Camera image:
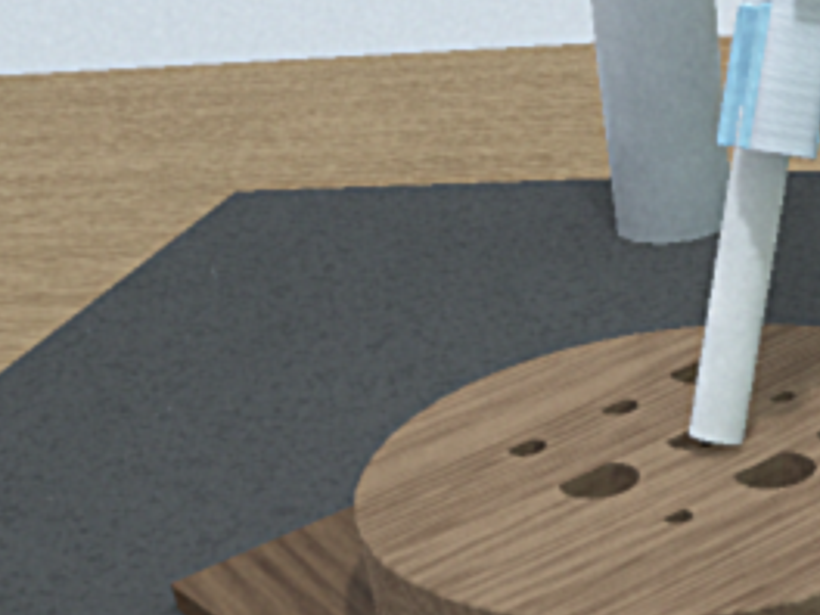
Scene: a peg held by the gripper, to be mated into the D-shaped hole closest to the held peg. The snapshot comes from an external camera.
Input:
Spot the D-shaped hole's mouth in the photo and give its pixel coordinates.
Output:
(693, 437)
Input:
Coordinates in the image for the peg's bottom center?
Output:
(715, 438)
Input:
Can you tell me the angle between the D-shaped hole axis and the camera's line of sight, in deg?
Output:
65°
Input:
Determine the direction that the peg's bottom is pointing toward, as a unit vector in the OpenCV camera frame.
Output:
[-0.15, 0.95, 0.28]
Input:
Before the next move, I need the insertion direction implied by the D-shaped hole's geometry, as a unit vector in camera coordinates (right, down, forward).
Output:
[0.11, 0.84, 0.53]
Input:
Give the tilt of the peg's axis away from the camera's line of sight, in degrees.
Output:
81°
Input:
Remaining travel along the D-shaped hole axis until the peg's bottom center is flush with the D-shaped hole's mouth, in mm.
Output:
3 mm
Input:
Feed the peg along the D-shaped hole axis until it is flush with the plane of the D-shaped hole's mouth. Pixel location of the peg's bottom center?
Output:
(716, 447)
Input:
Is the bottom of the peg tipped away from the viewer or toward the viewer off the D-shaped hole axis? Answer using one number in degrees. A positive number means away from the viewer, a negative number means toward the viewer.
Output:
-16
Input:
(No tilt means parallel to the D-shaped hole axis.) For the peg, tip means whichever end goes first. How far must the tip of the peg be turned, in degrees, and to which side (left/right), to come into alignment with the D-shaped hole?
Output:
15 degrees, right
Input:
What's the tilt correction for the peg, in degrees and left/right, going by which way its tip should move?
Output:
15° right
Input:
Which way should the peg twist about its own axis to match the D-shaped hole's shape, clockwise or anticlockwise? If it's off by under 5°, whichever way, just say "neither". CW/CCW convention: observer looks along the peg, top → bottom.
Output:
Anticlockwise
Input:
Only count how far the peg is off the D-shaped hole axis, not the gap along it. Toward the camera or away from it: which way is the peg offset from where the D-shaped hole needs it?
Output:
Toward
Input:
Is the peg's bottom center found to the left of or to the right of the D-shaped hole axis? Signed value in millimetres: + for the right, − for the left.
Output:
+7
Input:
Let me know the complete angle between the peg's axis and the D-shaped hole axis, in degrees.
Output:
22°
